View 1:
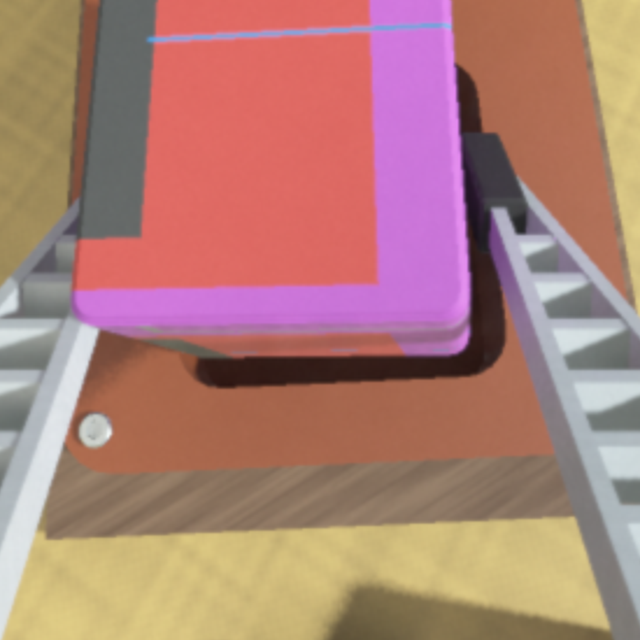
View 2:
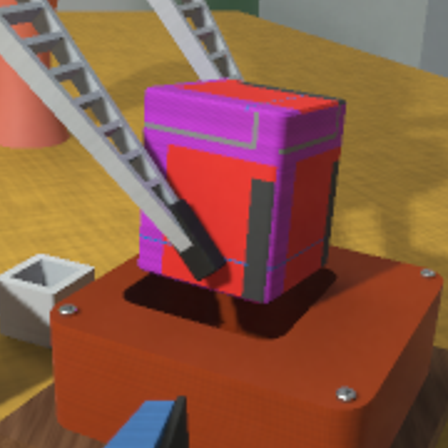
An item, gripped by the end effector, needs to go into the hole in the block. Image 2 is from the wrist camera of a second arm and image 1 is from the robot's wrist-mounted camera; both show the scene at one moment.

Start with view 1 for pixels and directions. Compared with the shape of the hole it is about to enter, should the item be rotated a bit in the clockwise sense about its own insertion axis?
No

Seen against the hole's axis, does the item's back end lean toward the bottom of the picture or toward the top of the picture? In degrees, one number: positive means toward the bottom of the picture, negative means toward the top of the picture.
1

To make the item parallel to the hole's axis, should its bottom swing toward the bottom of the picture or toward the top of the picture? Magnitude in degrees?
Down, 1°

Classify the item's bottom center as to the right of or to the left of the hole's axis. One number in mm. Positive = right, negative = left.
-1.6

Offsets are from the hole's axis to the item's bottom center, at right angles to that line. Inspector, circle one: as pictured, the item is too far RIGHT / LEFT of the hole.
Left

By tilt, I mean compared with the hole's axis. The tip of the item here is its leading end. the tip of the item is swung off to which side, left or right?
right
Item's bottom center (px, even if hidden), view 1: (323, 209)
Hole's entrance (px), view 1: (335, 212)
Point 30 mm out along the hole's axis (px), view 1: (329, 162)
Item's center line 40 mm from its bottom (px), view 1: (278, 139)
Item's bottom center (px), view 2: (236, 266)
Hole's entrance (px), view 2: (235, 284)
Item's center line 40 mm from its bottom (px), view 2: (248, 123)
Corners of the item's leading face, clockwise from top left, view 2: (138, 269), (213, 235), (326, 263), (265, 305)
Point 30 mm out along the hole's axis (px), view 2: (239, 182)
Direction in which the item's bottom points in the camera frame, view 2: [-0.11, 0.94, 0.32]
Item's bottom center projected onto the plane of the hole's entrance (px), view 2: (236, 281)
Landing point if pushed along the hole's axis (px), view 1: (324, 216)

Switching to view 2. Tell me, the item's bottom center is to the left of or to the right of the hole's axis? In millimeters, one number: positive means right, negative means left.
0.3

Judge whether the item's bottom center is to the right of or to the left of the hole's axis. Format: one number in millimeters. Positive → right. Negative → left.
0.3
